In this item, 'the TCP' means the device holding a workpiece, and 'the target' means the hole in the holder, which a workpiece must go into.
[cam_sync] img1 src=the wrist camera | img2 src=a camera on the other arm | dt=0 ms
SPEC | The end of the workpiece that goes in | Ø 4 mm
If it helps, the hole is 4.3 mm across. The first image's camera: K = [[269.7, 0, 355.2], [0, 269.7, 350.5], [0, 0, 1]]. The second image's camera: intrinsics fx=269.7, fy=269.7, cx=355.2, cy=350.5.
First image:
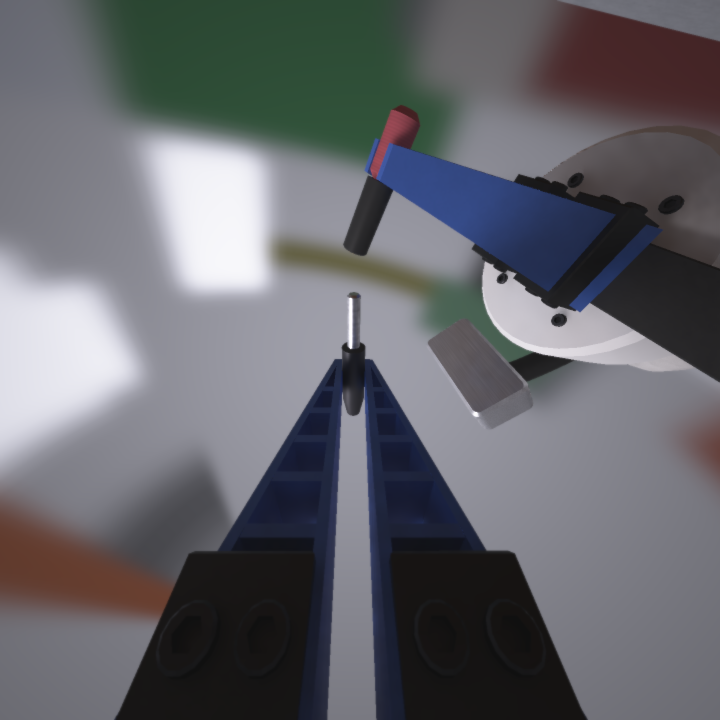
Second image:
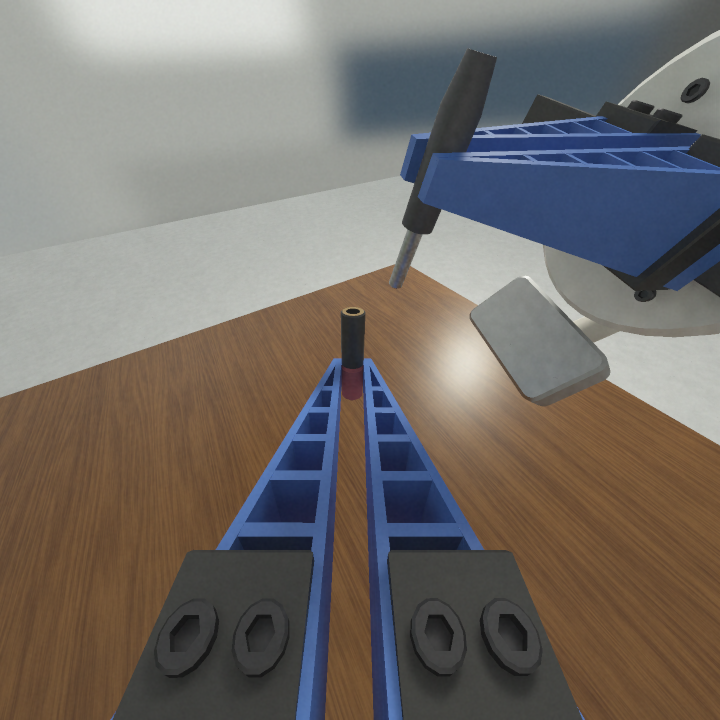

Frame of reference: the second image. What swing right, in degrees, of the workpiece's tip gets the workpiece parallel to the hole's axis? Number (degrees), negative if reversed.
11
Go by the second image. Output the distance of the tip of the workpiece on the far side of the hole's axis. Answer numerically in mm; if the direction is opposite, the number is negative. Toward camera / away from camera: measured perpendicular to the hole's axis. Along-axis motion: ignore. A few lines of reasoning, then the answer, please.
The second image: tip at (394, 285), hole at (353, 311)
The first image: tip at (353, 293), hole at (354, 250)
Let g be the gap along the axis, d the offset away from the second image's camera, and s the offset to the right in the second image
s ≈ 12.1 mm
In the second image it looks 7.6 mm out along the axis: 0.92 g + 0.4 d - 0.03 s = 7.6
In the first image it looks 4.3 mm across the axis (right is positive): -0.89 d + 0.45 s = 4.3
Solving: g = 8.1 mm, d = 1.3 mm
Answer: 1.3
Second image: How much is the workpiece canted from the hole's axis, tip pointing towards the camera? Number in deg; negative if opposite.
-19
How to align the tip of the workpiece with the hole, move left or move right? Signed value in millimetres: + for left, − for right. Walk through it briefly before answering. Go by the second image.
Tip at (394, 285), hole at (353, 311)
Gap along the axis ≈ 8.2 mm
Pushed straight in, it lands at (392, 311)
Its miss has a component of 39.2 px right
Scale that way ≈ 3.26 px/mm
Offset = 39.2 / 3.26 = 12.0 mm
Answer: 12.0
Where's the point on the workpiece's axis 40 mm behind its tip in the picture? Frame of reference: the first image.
(353, 398)
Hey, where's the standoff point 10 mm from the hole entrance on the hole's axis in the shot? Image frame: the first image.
(343, 279)
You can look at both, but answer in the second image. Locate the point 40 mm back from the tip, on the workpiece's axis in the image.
(462, 106)
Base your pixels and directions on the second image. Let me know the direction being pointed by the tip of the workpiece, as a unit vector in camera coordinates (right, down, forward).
[-0.19, 0.61, 0.77]
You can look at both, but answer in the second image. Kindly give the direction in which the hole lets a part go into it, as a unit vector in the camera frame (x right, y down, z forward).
[-0.02, 0.85, 0.53]
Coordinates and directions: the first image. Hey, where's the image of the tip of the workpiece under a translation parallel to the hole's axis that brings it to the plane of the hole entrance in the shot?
(365, 267)
